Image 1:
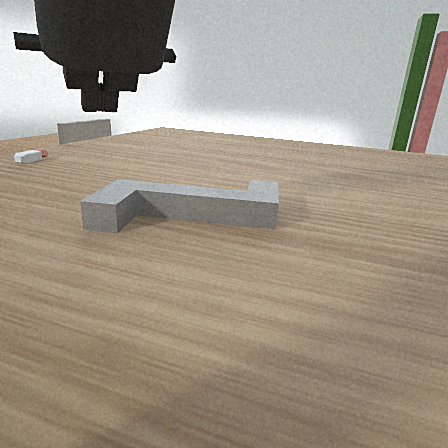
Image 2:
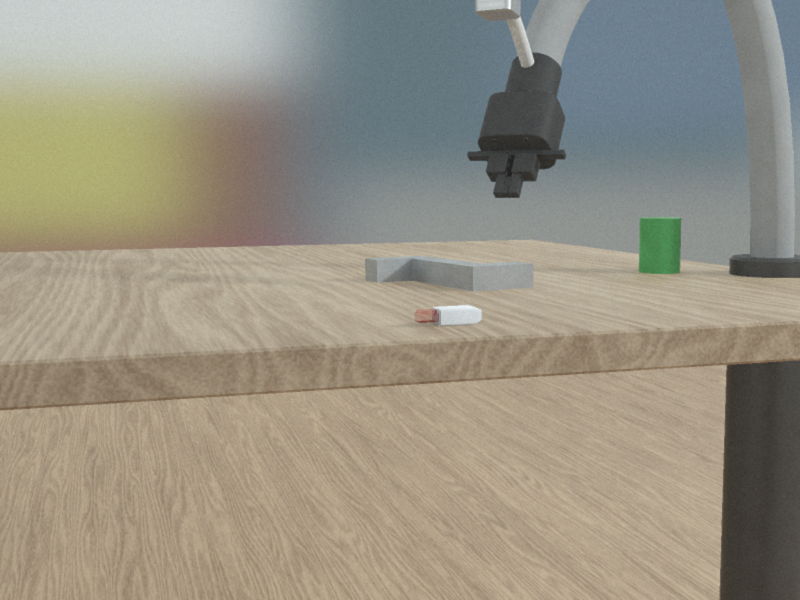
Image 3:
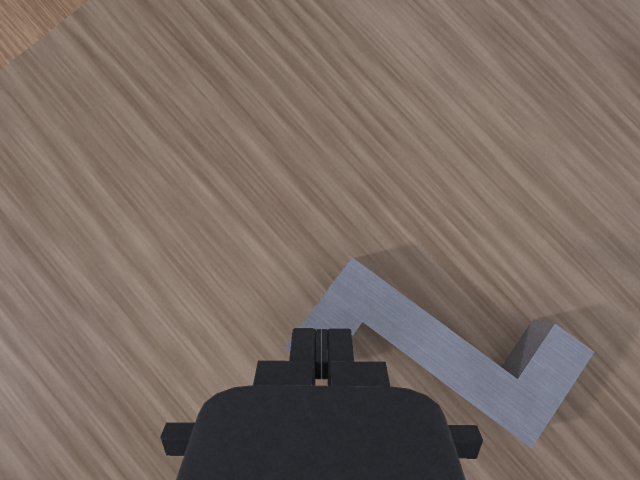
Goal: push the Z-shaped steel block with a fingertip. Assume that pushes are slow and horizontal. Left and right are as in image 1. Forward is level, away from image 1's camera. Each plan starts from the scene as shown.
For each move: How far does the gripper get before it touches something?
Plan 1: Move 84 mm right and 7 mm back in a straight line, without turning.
All the way
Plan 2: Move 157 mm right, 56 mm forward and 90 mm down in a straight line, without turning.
About 137 mm
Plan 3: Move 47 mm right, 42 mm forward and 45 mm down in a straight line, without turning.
All the way
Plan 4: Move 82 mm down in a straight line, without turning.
About 65 mm
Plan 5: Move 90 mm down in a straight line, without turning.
About 65 mm
